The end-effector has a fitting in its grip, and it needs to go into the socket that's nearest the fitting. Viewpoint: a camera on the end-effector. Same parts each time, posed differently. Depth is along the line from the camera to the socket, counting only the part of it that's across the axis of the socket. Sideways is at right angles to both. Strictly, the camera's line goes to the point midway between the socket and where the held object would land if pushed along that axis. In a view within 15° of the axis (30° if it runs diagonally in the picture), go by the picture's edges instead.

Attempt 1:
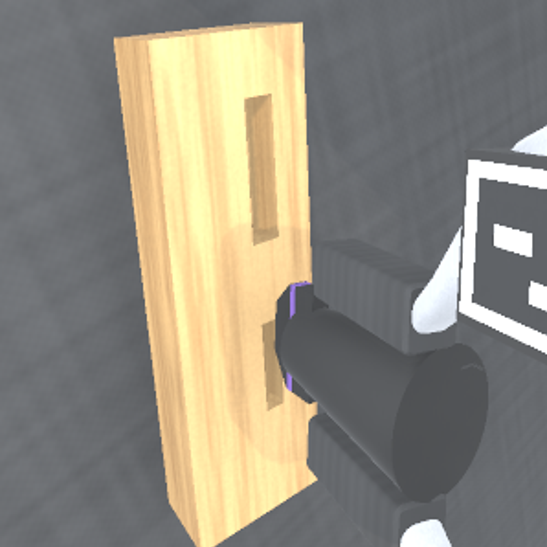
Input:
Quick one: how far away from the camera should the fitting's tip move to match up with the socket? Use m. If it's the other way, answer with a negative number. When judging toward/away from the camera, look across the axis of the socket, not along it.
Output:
0.0079

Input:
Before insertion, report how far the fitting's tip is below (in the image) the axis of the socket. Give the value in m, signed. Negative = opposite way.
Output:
-0.0065
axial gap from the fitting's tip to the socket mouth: 0.0027 m

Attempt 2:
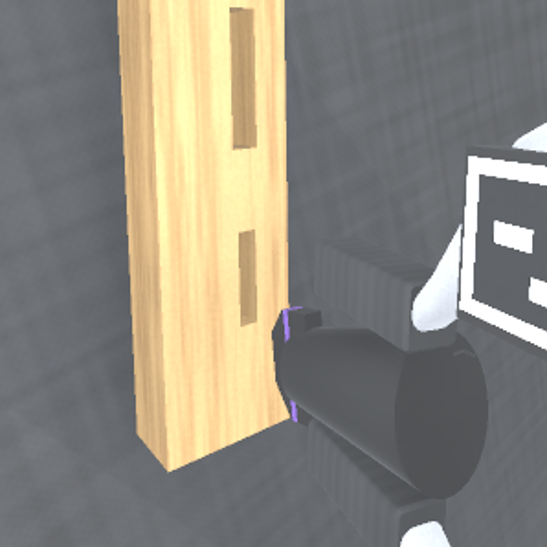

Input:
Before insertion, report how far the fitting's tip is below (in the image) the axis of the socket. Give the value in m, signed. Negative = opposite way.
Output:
0.0099
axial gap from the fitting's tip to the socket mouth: 0.0103 m

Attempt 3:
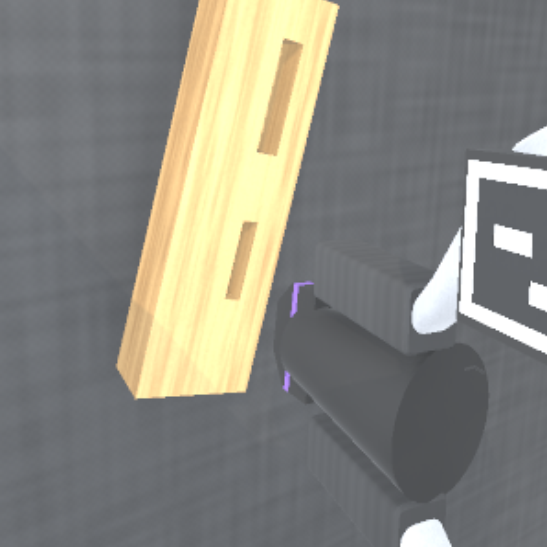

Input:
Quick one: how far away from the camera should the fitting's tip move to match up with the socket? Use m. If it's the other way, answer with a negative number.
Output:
0.0062

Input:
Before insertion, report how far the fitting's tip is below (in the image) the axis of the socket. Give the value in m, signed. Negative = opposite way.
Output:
0.0057
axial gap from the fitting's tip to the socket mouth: 0.0284 m

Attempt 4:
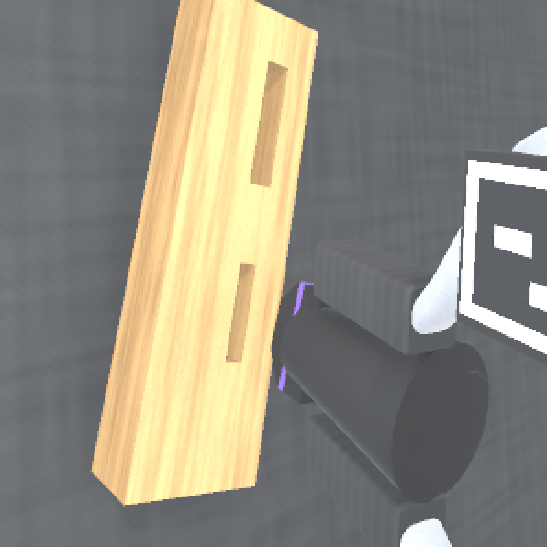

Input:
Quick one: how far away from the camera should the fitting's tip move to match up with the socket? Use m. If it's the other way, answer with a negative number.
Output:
0.0000

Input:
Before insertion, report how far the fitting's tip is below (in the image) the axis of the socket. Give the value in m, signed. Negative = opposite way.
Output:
0.0000
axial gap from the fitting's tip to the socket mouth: 0.0112 m

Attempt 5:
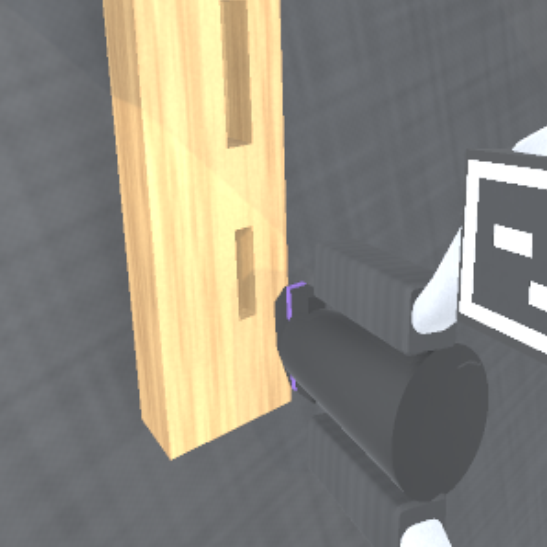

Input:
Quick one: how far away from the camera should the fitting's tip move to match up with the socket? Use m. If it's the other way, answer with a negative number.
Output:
-0.0042

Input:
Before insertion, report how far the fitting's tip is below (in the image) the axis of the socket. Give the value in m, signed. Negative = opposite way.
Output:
0.0043
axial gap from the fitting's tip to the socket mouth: 0.0103 m

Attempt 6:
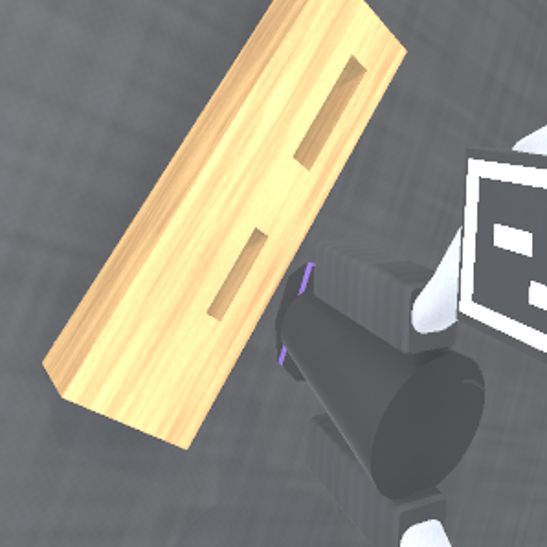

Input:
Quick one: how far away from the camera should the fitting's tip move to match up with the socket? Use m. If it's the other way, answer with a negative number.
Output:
-0.0041

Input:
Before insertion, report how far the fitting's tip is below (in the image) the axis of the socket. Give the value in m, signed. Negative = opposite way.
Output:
0.0000
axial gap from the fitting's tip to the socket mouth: 0.0108 m
